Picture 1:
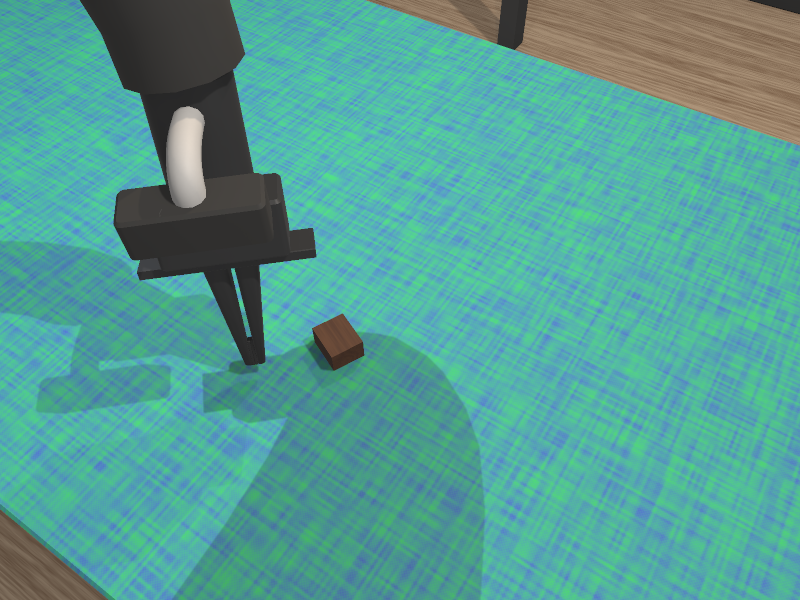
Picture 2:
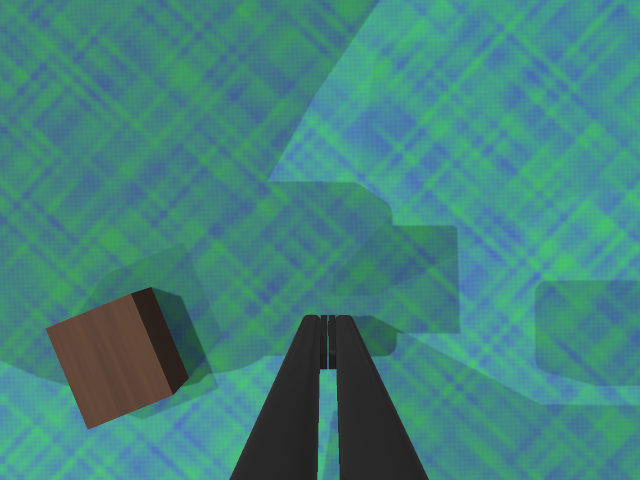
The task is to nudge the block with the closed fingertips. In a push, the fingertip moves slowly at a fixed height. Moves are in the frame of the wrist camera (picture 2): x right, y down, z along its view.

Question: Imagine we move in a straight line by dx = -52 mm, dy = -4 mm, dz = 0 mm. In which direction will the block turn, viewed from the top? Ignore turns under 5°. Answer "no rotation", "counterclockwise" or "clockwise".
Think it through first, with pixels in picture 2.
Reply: The push goes from (327, 322) to (113, 304).
In picture 2, it goes mostly left.
The center of mass is at (121, 354). Projected to the push's height, it's at (117, 357).
The push's line passes above the center of mass.
Pushing left, above the center of mass, turns it counterclockwise.
Answer: counterclockwise
